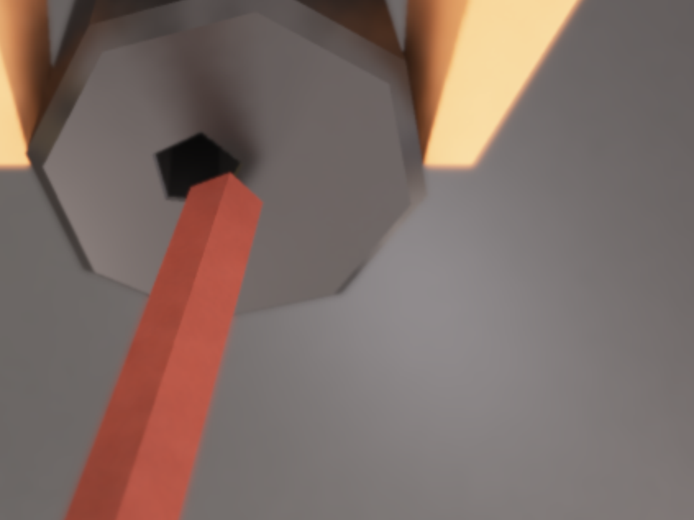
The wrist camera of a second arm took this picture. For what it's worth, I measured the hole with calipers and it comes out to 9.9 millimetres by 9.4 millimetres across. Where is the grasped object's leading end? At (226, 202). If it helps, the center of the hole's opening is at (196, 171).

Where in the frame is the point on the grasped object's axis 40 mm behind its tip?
(138, 476)

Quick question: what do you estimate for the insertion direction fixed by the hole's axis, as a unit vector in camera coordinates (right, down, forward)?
[0.00, -0.64, 0.77]

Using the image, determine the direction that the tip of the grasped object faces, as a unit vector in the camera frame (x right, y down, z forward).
[0.18, -0.61, 0.77]

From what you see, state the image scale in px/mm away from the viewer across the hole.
7.1

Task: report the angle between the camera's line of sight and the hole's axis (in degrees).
34 degrees

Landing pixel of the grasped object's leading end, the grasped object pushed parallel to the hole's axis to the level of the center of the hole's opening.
(226, 185)

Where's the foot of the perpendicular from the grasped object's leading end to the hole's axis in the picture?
(195, 188)

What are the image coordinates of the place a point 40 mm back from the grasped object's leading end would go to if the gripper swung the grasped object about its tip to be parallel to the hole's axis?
(223, 490)

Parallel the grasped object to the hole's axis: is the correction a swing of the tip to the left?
yes

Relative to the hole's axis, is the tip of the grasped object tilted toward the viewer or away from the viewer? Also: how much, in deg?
away, 1 degree

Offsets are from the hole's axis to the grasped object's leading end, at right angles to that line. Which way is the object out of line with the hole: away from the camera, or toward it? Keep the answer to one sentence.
It is out of line away from the camera.

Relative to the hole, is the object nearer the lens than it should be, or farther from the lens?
Farther

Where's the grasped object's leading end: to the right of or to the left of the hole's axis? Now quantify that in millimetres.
right, 4 mm
